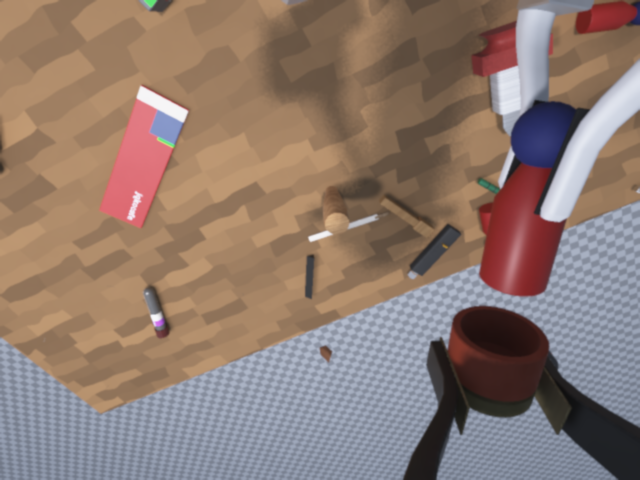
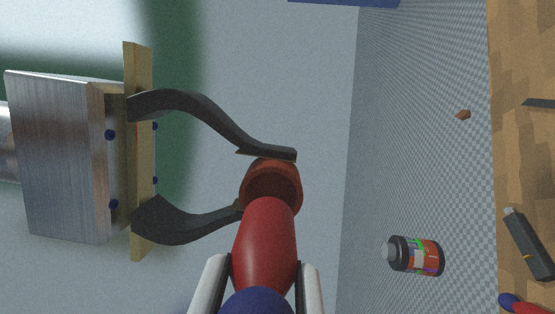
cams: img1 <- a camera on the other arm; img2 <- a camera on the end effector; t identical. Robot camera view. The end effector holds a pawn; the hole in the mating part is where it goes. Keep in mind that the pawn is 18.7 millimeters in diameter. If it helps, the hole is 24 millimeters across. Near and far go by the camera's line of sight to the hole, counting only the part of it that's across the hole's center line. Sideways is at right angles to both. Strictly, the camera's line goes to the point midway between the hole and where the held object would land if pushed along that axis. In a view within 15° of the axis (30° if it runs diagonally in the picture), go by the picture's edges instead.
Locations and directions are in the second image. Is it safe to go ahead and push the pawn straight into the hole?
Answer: Yes. It's lined up and straight, so guide it straight in.
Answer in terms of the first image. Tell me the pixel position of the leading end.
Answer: (511, 280)
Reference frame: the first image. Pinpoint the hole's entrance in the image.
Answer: (499, 331)
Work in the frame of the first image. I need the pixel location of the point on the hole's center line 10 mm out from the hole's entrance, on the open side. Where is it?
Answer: (505, 305)
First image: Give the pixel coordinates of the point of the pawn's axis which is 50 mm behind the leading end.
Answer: (553, 107)
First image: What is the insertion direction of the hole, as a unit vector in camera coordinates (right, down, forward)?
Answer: [0.00, 0.91, 0.42]
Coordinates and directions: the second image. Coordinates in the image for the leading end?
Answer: (268, 219)
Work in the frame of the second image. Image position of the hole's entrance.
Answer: (270, 197)
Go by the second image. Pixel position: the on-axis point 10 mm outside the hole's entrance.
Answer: (269, 207)
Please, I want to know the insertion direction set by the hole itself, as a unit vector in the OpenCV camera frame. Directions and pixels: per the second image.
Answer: [0.02, -0.26, 0.96]
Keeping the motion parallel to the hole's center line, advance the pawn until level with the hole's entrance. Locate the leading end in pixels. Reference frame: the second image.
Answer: (270, 197)
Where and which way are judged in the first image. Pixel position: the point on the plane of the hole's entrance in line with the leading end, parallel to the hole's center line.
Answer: (499, 331)
